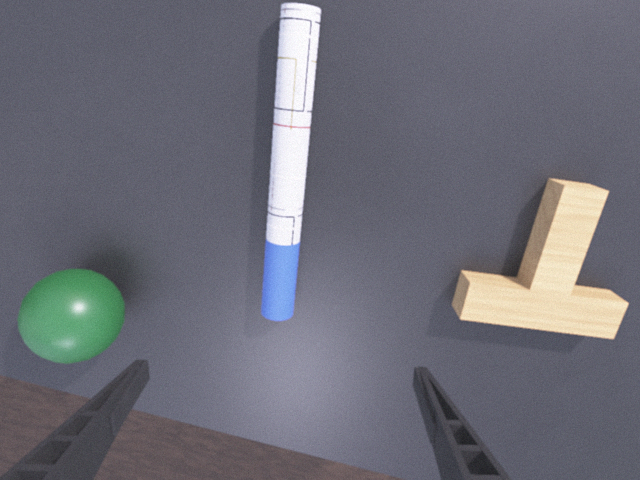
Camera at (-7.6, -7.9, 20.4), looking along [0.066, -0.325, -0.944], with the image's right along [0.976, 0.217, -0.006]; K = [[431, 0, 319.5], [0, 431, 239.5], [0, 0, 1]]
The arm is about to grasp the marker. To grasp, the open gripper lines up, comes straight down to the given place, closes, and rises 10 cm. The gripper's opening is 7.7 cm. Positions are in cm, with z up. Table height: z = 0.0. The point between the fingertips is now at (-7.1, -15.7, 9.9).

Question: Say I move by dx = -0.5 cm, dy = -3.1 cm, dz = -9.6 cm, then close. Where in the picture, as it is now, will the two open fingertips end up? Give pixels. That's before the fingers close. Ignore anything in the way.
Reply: (203, 303) and (350, 307)

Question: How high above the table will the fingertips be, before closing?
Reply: 0.3 cm

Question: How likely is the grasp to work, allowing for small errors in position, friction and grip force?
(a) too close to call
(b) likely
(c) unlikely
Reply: b
